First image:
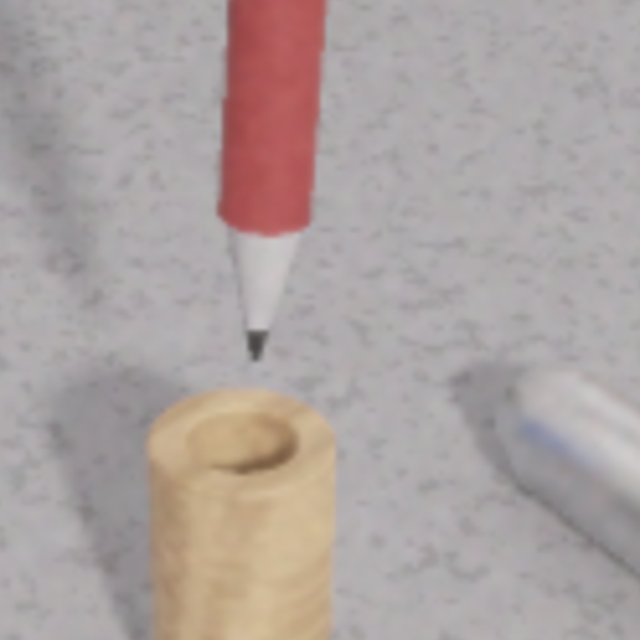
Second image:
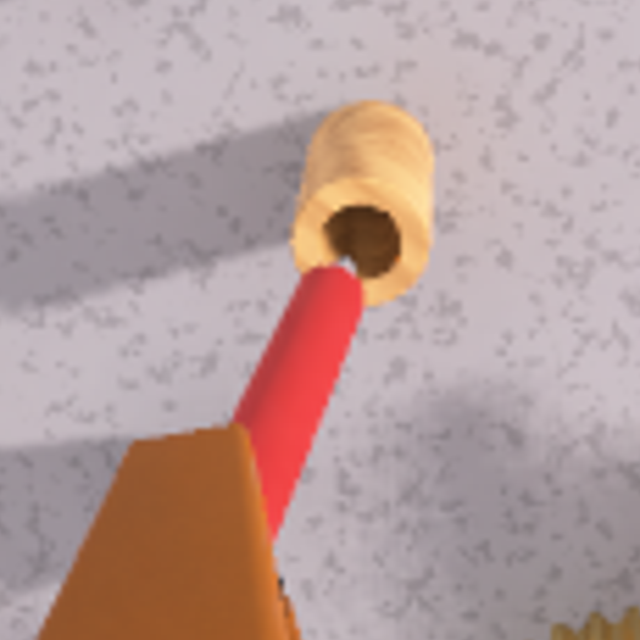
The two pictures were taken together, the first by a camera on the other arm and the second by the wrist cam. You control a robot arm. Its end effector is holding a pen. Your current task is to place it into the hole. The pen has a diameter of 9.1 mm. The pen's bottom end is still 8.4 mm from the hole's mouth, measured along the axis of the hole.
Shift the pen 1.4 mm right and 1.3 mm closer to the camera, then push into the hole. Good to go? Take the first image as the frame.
Not yet. That move goes the wrong way. Swing the pen's back end 3° left and 5° closer to the camera, pivoting on its leading end. Shift the pen 1.4 mm left and 1.3 mm closer to the camera. Then slide it straight in.
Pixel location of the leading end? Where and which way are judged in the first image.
(255, 360)
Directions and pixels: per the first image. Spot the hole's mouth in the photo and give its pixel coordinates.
(241, 439)
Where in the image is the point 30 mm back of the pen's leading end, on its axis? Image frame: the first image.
(273, 63)
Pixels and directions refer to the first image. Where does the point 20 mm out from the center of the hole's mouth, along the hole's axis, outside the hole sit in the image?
(241, 261)
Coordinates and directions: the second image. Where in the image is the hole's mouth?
(360, 243)
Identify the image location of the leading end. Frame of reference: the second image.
(347, 258)
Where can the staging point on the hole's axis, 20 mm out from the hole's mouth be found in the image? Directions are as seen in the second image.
(352, 302)
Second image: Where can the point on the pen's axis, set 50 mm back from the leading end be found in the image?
(282, 407)
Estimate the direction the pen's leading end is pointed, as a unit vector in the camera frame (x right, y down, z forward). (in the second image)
[0.16, -0.29, 0.94]
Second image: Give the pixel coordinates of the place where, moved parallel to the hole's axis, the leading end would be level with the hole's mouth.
(350, 234)
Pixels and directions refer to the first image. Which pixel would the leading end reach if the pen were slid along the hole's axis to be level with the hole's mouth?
(255, 432)
